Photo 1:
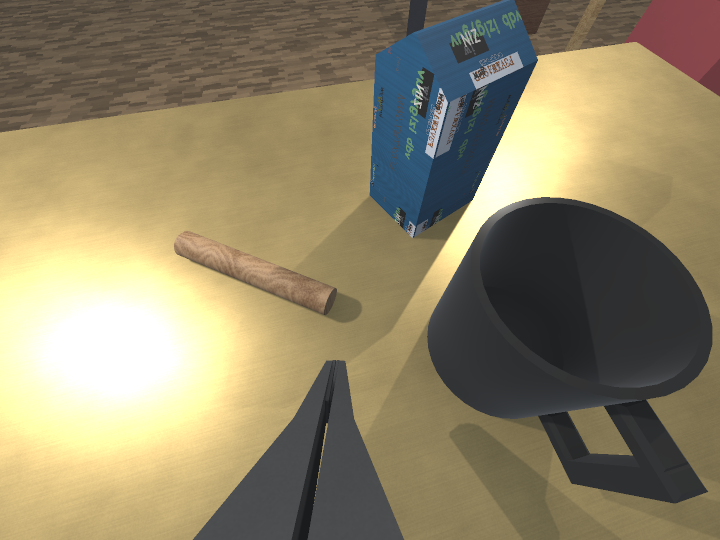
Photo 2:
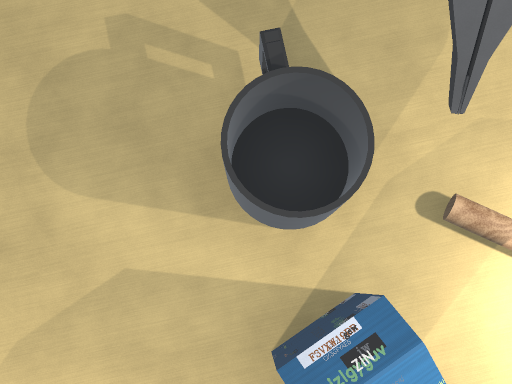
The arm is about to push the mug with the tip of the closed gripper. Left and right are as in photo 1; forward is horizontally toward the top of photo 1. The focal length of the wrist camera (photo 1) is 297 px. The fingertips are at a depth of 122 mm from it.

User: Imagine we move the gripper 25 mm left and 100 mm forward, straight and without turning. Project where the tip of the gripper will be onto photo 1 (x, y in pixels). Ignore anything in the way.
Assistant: (299, 190)

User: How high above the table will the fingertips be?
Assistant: 56 mm

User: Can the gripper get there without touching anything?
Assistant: Yes

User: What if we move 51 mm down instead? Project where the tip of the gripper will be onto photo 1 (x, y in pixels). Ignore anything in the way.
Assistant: (342, 388)

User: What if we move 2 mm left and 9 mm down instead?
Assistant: (333, 374)
